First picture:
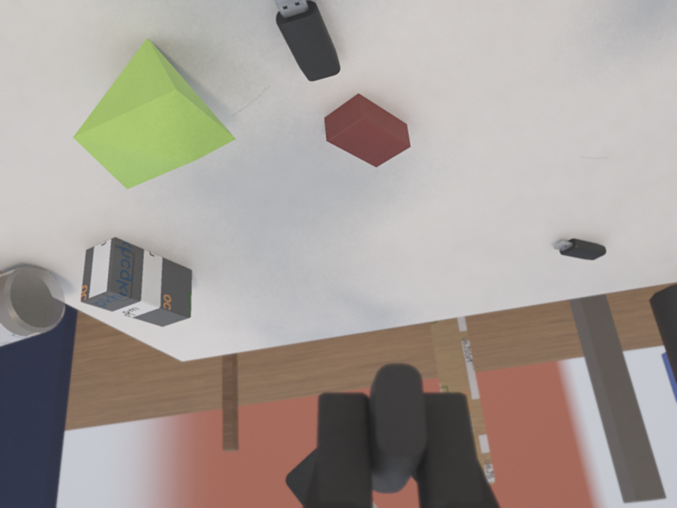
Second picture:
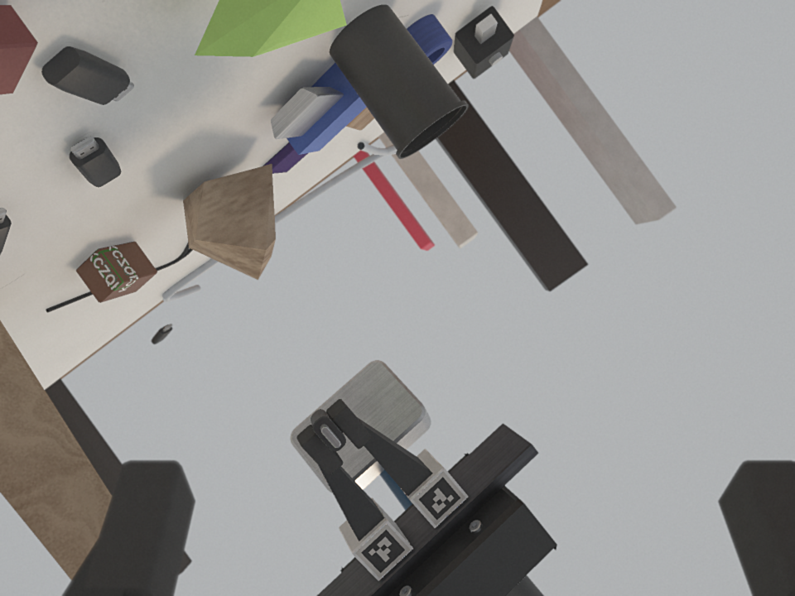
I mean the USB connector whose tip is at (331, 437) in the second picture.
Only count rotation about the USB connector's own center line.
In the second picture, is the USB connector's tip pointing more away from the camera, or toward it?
Toward

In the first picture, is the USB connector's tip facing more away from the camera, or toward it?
Away
